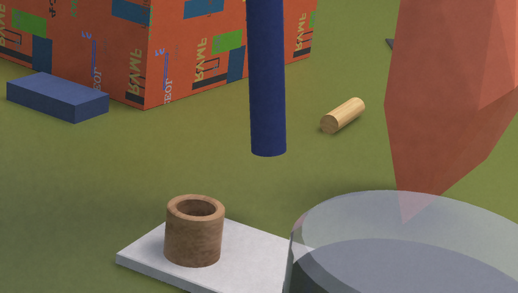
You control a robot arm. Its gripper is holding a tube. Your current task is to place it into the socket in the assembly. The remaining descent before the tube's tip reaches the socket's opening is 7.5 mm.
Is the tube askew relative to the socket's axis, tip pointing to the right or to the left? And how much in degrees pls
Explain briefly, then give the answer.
Tip at (268, 150)
30 mm back along its center line: (266, 66)
If it were straight, that would be at (279, 67)
The difference has a component of 12.9 px to the left
At about 3.01 px/mm, that's 12.9 / 3.01 = 4.3 mm
Its tail end leans asin(4.3 / 30) = 8° that way, so its tip points to the right
Answer: 8° right

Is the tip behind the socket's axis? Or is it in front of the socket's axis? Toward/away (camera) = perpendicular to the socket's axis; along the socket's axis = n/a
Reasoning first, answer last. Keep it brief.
Tip at (268, 150), socket at (196, 206)
Gap along the axis ≈ 7.5 mm
Pushed straight in, it lands at (266, 170)
Its miss has a component of 43.6 px away from the viewer
Scale that way ≈ 1.27 px/mm
Offset = 43.6 / 1.27 = 34.3 mm
Answer: Behind

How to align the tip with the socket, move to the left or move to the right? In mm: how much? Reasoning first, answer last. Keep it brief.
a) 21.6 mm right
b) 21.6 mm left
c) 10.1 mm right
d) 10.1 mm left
Tip at (268, 150), socket at (196, 206)
Gap along the axis ≈ 7.5 mm
Pushed straight in, it lands at (266, 170)
Its miss has a component of 65.4 px to the right
Scale that way ≈ 3.03 px/mm
Offset = 65.4 / 3.03 = 21.6 mm
Answer: b

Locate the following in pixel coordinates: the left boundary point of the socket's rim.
(176, 204)

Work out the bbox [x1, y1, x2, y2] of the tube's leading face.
[251, 144, 286, 156]

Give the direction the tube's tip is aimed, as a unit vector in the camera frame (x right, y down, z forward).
[0.03, 0.93, 0.36]

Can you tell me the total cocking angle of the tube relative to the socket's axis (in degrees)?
8
